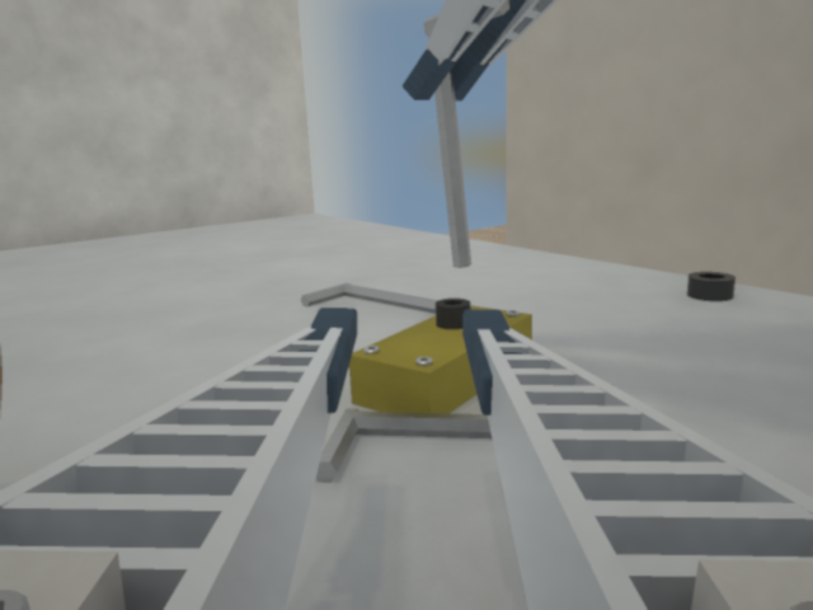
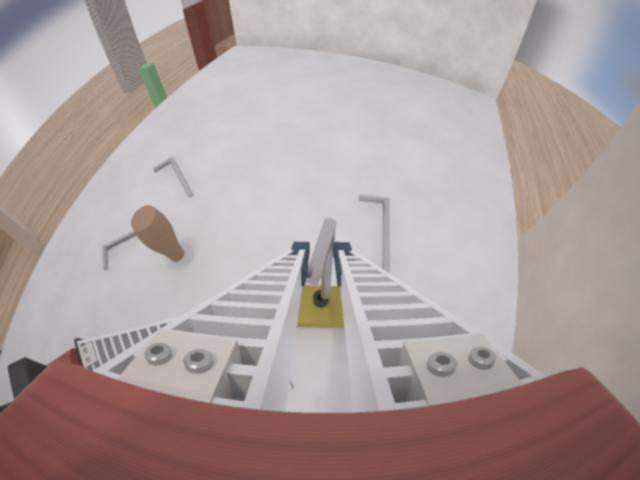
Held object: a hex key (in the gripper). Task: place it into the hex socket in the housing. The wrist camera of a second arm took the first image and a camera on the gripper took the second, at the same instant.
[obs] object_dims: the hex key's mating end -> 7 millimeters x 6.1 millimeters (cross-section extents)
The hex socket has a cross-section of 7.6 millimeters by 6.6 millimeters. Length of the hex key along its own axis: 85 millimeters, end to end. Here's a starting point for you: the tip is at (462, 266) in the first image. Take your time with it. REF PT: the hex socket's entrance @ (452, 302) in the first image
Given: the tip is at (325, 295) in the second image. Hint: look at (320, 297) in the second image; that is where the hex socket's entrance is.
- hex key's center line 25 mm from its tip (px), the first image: (455, 197)
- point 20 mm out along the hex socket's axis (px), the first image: (451, 248)
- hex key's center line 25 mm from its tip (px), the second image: (326, 280)
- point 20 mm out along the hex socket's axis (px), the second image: (321, 289)
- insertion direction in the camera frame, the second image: [0.00, 0.48, 0.88]
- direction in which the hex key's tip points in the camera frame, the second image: [0.00, 0.56, 0.83]
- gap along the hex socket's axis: 13.1 mm
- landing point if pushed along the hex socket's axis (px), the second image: (325, 300)
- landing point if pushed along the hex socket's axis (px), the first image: (463, 301)

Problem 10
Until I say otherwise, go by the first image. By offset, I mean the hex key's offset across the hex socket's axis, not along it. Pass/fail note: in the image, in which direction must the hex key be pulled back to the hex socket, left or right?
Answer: Left

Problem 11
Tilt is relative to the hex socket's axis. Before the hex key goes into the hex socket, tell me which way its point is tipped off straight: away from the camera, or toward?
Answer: Toward

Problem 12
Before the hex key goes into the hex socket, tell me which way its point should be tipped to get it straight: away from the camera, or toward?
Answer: Away

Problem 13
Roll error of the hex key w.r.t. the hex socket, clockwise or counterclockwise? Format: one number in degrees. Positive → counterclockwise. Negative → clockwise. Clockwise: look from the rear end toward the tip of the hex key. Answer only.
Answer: -14

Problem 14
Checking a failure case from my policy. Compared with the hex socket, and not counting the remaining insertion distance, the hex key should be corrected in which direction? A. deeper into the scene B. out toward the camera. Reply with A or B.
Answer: B

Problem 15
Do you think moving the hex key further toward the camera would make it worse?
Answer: No

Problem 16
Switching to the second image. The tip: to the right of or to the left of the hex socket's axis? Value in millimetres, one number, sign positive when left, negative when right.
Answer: -3.3

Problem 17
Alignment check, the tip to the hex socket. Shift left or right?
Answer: left
